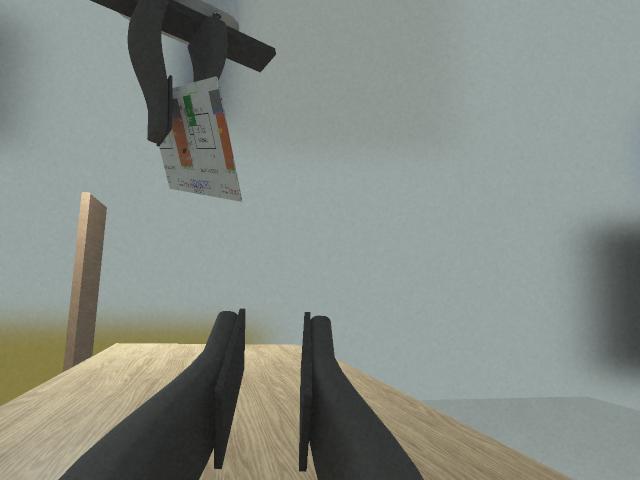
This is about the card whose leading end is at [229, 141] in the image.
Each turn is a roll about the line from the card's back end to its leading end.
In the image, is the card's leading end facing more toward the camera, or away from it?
Toward
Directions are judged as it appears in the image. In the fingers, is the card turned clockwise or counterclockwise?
Counterclockwise
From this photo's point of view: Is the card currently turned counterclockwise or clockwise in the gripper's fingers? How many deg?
25.3° counterclockwise
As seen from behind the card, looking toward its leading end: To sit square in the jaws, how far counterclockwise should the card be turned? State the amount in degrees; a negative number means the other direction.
25.3
